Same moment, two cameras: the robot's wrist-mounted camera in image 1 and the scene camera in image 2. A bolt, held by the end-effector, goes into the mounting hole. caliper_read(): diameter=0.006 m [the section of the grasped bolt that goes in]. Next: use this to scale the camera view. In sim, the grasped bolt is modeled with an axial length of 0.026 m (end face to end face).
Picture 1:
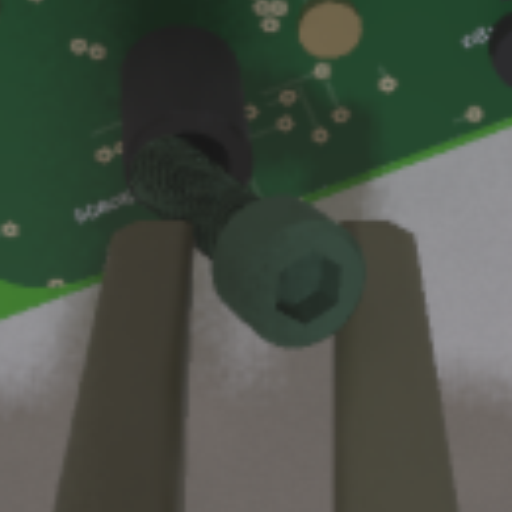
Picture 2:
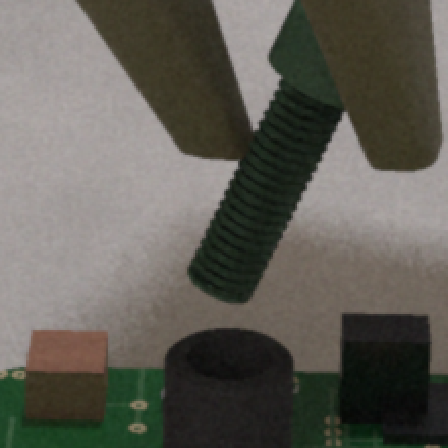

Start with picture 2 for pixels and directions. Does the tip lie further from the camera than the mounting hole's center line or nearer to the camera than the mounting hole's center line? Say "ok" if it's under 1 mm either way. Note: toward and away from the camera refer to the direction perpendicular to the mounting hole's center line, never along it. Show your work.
Picture 2: tip at (218, 285), mounting hole at (229, 358)
Picture 1: tip at (163, 170), mounting hole at (188, 168)
Let g be the gap along the axis, d the offset away from picture 2's camera, and s the offset to the right in picture 2
s ≈ -1.0 mm
In picture 2 it looks 5.9 mm out along the axis: 0.86 g + 0.51 d = 5.9
In picture 1 it looks 0.0 mm out along the axis: 0.53 g - 0.81 d - 0.26 s = 0.0
Solving: g = 4.8 mm, d = 3.5 mm
=> Further
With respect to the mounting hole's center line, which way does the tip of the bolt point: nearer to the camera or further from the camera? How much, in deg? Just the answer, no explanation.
Nearer, 3 degrees
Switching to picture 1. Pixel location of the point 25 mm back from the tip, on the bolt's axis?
(305, 284)
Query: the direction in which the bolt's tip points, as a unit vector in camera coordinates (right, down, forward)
[-0.46, -0.30, 0.83]
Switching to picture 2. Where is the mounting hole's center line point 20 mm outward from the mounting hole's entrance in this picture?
(233, 137)
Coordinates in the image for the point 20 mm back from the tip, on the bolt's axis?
(321, 78)
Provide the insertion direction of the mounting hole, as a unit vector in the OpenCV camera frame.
[-0.02, 0.91, 0.41]
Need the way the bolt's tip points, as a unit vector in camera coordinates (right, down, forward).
[-0.41, 0.85, 0.33]
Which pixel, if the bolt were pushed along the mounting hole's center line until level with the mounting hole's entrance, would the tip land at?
(217, 336)
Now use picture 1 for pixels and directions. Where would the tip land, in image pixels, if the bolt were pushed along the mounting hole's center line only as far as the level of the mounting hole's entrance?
(160, 139)
